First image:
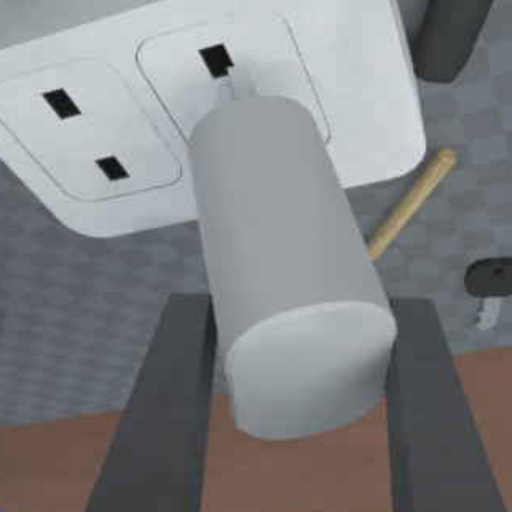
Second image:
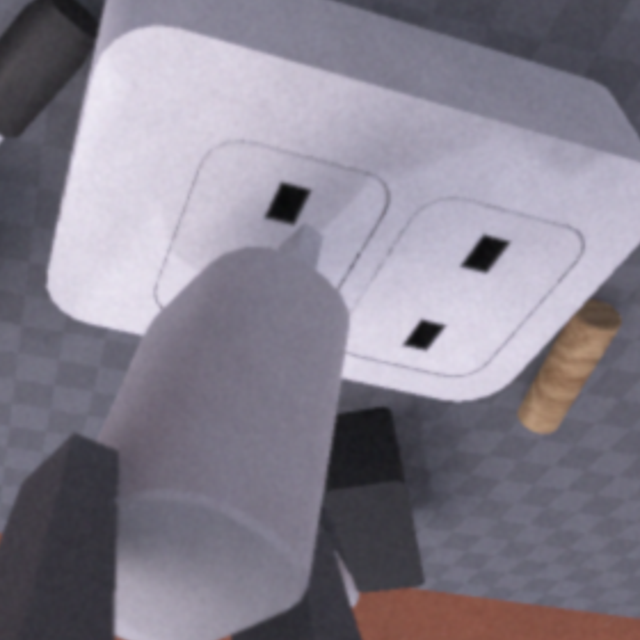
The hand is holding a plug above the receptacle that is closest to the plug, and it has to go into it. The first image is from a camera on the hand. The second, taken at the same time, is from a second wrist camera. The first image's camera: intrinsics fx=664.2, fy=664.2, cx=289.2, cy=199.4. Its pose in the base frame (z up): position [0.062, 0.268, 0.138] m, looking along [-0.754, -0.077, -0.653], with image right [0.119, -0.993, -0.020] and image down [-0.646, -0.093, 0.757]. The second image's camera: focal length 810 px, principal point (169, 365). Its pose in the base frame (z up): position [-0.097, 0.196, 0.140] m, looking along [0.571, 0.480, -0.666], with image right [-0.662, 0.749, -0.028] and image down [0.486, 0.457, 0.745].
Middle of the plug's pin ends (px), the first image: (241, 120)
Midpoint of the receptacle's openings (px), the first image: (238, 100)
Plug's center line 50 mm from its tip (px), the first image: (293, 311)
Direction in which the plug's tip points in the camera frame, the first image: [-0.22, -0.69, 0.69]
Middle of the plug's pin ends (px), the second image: (260, 276)
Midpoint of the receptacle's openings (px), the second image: (264, 251)
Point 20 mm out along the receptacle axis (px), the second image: (270, 330)
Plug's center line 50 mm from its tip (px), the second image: (191, 499)
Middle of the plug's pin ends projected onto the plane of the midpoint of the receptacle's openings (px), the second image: (258, 249)
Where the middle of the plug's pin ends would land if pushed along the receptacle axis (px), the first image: (243, 98)
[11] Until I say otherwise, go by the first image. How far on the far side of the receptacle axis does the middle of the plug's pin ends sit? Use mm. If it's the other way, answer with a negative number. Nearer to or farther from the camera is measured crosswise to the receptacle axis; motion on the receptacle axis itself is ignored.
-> -0.5
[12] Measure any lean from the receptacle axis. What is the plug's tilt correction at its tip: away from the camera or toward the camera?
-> The tip needs 6° toward the camera.
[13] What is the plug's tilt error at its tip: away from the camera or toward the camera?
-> The tip is off by 6° away from the camera.
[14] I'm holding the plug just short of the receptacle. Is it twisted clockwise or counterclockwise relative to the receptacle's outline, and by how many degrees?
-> Clockwise, 19 degrees.
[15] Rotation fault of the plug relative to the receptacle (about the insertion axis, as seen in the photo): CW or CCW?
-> CW
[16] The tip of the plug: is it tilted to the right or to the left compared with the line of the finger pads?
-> Left
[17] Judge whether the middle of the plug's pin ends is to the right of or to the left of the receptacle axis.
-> Right
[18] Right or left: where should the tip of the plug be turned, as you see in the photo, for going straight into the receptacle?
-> right
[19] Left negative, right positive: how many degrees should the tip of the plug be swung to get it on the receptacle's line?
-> 13°
